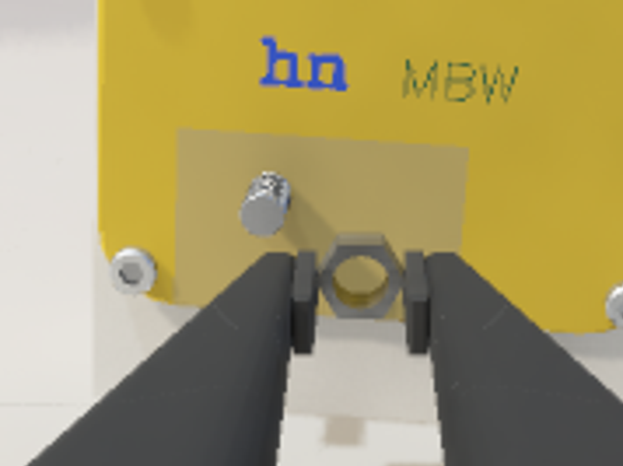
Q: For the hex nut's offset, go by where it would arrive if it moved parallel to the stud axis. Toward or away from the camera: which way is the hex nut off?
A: Away from the camera
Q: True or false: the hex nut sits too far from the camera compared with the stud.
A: True
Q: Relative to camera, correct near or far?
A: Near
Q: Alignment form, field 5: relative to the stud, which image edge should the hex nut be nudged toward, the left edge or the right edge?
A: Left edge
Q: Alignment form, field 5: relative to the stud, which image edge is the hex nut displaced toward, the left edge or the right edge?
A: Right edge
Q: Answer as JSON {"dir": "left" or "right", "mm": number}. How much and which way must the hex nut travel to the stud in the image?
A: {"dir": "left", "mm": 14}
